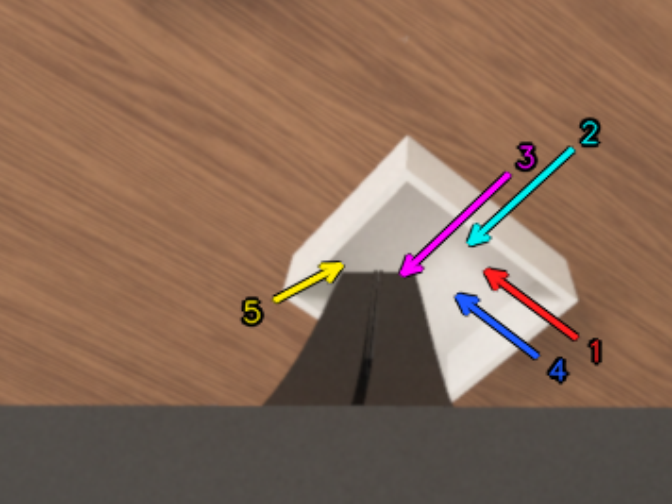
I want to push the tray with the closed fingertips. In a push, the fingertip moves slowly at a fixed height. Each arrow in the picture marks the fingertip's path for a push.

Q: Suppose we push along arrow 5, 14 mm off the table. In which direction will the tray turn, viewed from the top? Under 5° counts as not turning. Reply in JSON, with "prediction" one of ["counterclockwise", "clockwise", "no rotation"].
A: {"prediction": "clockwise"}
